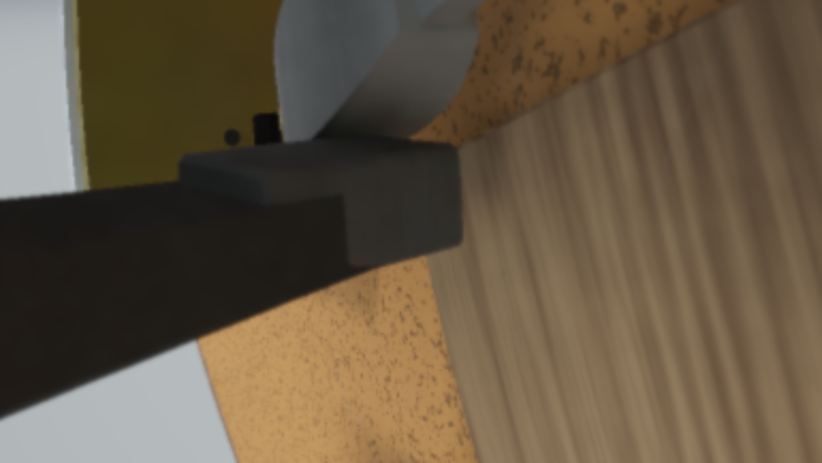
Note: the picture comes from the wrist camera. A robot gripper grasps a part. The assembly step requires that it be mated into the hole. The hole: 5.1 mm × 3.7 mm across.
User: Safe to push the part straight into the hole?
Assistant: Not yet. Tilt the part's back end 16 deg down in the image, pivoting on its tip. Shift the part 0.11 cm down in the image. Then push it straight in.

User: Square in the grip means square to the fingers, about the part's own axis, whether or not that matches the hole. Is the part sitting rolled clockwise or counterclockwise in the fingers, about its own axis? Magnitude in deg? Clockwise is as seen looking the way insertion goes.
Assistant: 0 deg
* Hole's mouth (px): [268, 134]
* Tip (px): [294, 126]
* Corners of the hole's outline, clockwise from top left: [251, 114], [280, 111], [284, 154], [255, 156]
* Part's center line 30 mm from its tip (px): [388, 20]
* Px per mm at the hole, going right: 7.8
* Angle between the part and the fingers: 73 deg

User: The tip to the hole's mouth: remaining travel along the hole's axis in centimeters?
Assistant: Can't tell exactly when looking along the axis: roughly 1.00 to 2.20 cm. A side view would settle it.
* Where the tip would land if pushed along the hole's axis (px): [266, 125]
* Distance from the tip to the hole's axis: 0.11 cm
